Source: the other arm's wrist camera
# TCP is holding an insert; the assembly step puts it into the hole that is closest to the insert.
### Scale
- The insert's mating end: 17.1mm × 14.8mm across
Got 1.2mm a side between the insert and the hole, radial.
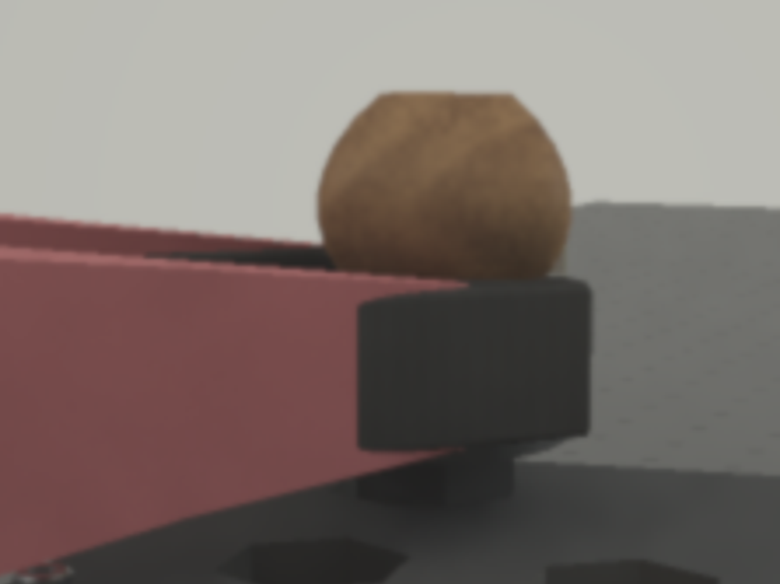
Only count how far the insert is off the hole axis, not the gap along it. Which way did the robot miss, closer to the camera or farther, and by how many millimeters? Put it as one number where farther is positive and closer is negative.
-6.5 mm

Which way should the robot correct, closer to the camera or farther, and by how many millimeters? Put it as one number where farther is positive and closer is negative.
+6.5 mm

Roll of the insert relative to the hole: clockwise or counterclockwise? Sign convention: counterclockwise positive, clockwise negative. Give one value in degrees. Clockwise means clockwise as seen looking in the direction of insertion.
+14

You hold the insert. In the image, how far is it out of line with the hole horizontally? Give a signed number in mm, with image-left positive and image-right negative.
-4.1 mm

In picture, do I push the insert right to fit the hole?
No

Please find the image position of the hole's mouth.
[412, 485]

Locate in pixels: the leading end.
[448, 488]

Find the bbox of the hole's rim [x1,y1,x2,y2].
[332, 467, 491, 504]

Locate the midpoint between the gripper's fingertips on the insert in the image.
[495, 327]

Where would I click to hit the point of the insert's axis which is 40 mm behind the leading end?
[448, 137]

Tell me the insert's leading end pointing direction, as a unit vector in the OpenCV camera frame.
[0.00, 1.00, 0.08]

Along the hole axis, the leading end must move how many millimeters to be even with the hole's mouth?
1.2 mm

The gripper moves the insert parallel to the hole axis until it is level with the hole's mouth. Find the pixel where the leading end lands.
[448, 498]

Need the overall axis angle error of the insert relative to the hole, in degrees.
0 degrees
